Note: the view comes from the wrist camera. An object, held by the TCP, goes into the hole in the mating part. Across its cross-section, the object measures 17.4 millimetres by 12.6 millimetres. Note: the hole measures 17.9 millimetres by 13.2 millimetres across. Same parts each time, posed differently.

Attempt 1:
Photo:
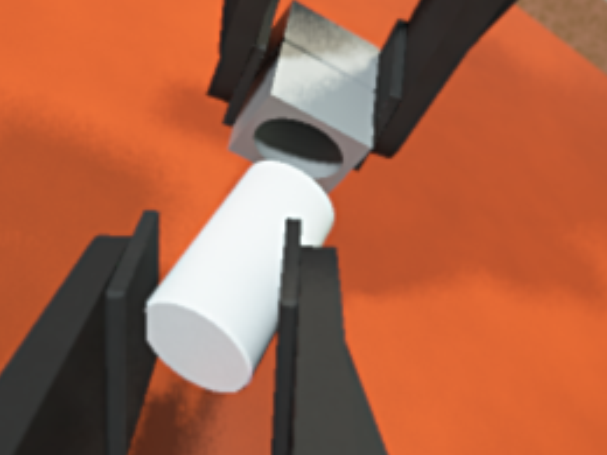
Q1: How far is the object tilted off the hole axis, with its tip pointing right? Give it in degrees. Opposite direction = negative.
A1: 14
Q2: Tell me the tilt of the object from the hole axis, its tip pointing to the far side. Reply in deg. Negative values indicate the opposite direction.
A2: 11
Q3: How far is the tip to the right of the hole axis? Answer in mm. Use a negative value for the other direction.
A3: 0
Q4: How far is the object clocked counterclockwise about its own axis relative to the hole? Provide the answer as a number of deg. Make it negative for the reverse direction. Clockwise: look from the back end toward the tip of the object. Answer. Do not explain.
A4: 2
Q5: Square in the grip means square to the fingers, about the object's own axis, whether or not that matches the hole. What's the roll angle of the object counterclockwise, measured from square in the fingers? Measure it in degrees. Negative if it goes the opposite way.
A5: -30
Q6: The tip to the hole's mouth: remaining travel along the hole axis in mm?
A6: 13 mm

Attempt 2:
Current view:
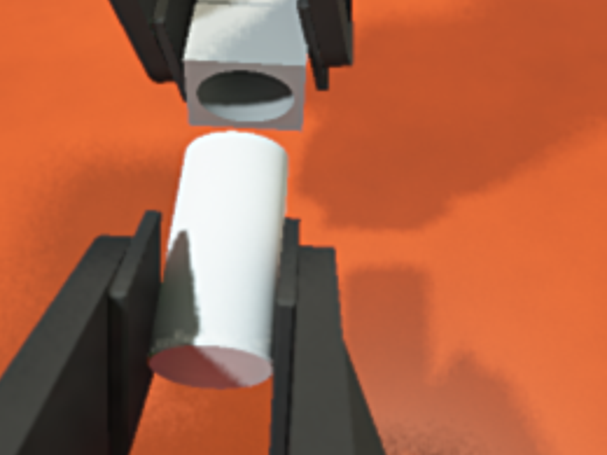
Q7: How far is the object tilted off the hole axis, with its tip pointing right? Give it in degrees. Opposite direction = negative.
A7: 0
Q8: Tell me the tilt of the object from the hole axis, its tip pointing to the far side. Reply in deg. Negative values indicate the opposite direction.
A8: 0
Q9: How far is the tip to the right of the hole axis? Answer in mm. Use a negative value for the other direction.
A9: 0
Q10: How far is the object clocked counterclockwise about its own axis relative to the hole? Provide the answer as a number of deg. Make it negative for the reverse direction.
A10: 0
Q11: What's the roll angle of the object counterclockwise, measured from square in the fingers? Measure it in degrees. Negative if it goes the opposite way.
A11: 0
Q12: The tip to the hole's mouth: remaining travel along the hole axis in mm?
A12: 14 mm

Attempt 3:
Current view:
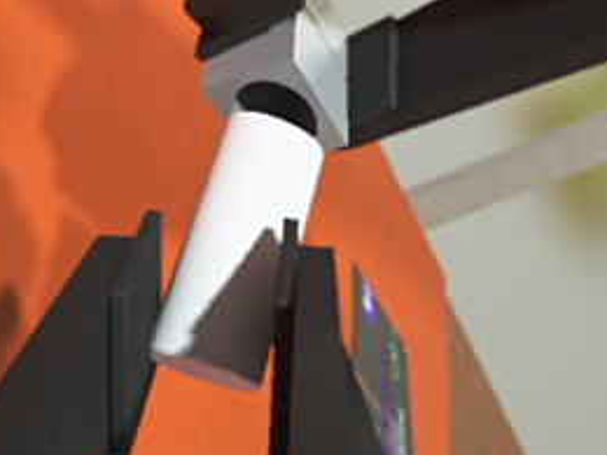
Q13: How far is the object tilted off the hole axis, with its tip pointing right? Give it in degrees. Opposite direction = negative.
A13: 11
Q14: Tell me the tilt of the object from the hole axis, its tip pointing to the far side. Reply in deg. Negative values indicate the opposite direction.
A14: -17
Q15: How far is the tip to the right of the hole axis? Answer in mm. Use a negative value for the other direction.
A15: 0
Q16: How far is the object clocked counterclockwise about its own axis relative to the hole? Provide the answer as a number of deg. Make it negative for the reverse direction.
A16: 33
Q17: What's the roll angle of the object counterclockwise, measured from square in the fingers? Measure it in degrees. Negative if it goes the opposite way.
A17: -28
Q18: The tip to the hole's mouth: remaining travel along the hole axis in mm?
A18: 4 mm

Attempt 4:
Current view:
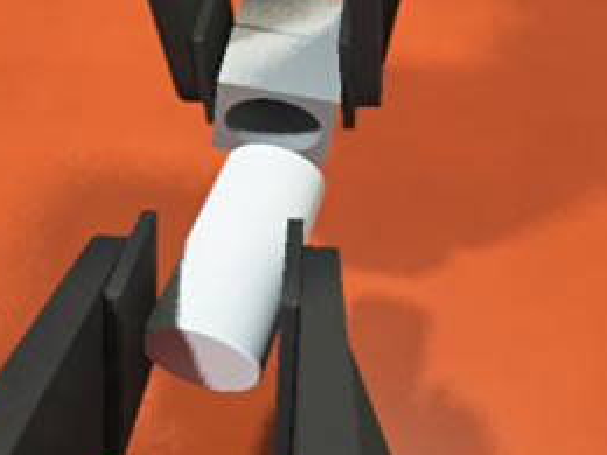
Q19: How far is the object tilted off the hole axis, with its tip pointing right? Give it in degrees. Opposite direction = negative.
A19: 9
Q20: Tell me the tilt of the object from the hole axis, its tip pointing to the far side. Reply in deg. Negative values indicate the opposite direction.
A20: 3
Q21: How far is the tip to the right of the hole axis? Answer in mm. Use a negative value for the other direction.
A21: 2
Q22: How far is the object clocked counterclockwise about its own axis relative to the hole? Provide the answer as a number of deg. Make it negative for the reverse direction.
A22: 1
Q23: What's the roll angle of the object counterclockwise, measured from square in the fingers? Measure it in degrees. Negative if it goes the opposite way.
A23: -6
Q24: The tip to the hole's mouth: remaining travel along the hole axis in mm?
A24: 11 mm

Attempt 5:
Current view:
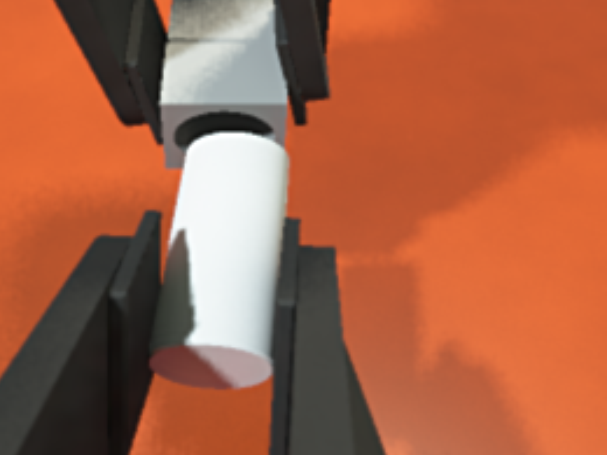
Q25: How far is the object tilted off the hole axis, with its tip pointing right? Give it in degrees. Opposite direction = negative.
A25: 5
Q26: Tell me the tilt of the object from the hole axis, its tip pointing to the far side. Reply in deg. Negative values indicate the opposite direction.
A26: 0
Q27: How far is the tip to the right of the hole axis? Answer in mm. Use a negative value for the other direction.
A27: 2
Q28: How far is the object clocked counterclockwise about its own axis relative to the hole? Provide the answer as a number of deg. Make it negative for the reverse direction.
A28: 1
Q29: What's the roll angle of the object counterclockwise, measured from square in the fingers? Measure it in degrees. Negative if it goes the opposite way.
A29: 0
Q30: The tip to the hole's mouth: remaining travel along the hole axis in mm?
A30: 6 mm

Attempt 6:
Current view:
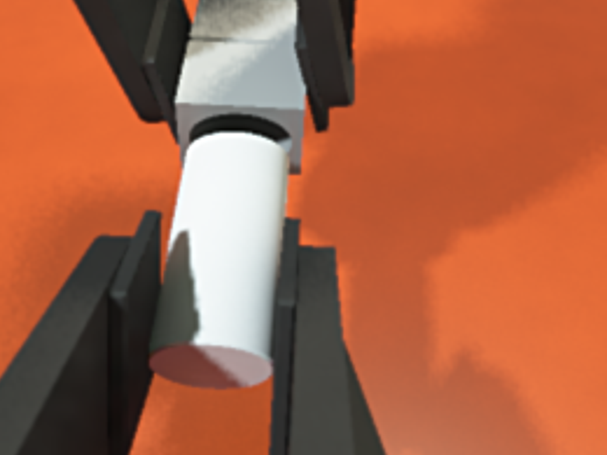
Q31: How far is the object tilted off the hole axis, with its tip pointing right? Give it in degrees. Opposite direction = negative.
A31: 0
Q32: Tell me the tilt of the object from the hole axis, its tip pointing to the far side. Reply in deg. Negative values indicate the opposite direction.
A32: 0
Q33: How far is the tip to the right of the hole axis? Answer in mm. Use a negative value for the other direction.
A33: 0
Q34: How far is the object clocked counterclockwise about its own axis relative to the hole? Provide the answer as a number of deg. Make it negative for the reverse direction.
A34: 0
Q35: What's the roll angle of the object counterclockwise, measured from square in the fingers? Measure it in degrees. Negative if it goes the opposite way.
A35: 0
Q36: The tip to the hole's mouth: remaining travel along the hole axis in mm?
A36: 4 mm

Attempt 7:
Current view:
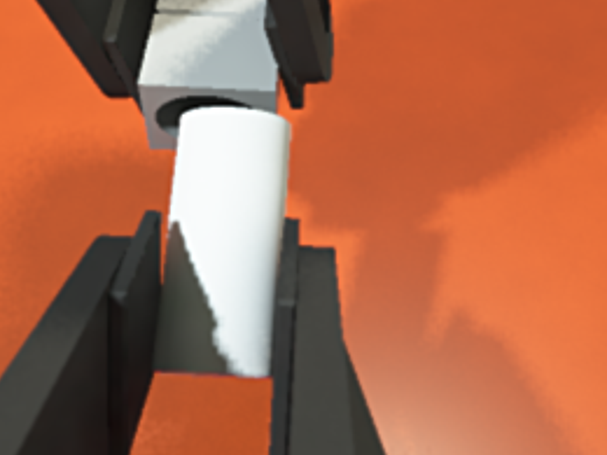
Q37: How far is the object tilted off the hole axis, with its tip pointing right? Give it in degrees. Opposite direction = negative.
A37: -2
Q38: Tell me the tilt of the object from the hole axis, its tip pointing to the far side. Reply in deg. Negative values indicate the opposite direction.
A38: -20
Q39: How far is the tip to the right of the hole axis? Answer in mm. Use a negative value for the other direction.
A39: 4
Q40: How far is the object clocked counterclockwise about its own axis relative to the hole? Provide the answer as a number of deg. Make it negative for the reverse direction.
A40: 0
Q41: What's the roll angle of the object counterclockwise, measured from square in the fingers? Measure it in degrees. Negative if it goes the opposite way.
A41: 0
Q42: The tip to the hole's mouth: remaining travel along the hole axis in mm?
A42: 3 mm
